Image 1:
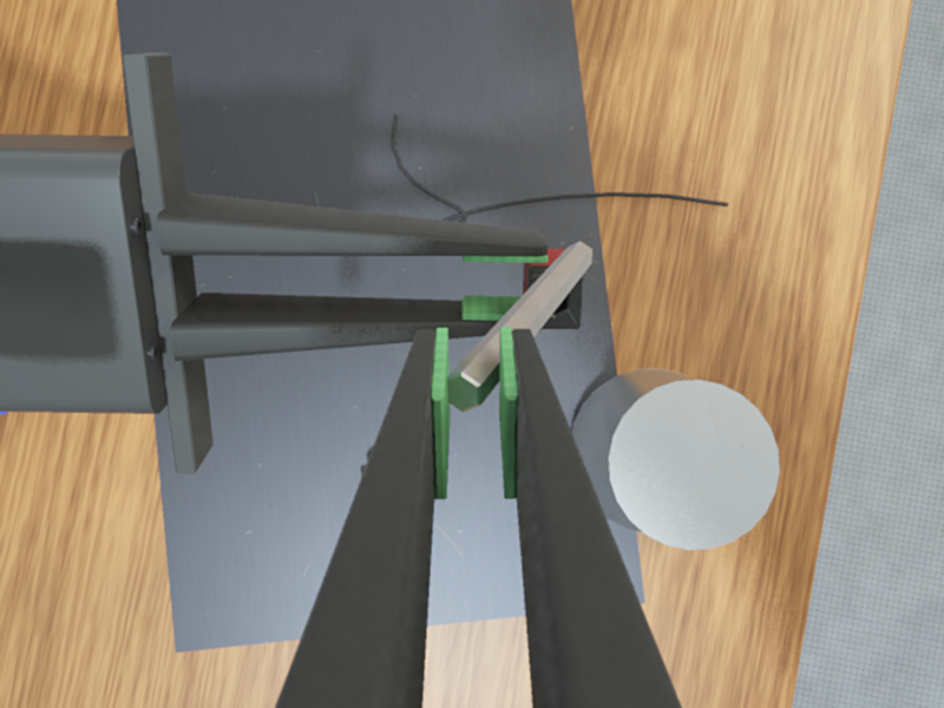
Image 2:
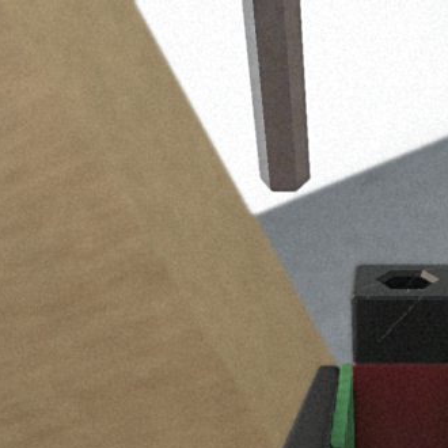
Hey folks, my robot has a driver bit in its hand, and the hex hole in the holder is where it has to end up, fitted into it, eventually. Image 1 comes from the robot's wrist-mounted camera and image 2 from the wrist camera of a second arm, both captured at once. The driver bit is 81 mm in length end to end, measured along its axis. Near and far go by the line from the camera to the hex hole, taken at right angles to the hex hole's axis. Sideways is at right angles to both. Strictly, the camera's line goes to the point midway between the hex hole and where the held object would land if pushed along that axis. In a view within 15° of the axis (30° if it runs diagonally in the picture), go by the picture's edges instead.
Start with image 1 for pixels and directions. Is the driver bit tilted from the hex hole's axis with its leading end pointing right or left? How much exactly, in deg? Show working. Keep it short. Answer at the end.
Leading end at (580, 254)
50 mm back along its center line: (519, 325)
If it were straight, that would be at (614, 326)
The difference has a component of 88.5 px left
At about 5.57 px/mm, that's 88.5 / 5.57 = 15.9 mm
Its back end leans asin(15.9 / 50) = 19° that way, so its leading end points right
Answer: right, 19°

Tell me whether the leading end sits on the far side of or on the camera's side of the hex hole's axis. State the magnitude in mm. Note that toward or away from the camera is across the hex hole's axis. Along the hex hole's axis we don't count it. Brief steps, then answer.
Image 1: leading end at (580, 254), hex hole at (555, 302)
Image 2: leading end at (285, 181), hex hole at (407, 279)
Let g be the gap along the axis, d the offset away from image 1's camera, and s the offset to the right in image 1
s ≈ 9.7 mm
In image 1 it looks -9.1 mm out along the axis: 0.32 g + 0.94 d - 0.07 s = -9.1
In image 2 it looks 12.6 mm out along the axis: 0.94 g + 0.13 d + 0.31 s = 12.6
Solving: g = 12.0 mm, d = -13.0 mm
Answer: camera's side, 13.0 mm

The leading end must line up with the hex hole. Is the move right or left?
left
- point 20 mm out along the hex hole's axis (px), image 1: (564, 329)
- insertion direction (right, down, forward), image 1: [0.00, -0.37, 0.93]
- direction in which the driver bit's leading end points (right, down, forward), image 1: [0.33, -0.36, 0.87]
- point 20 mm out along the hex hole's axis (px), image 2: (407, 124)
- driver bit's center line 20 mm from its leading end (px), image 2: (273, 32)
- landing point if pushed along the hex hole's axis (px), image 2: (290, 270)
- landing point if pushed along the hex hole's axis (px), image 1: (574, 242)

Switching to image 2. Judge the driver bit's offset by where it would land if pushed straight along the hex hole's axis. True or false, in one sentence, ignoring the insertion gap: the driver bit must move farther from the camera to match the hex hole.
False, it must not move farther from the camera.
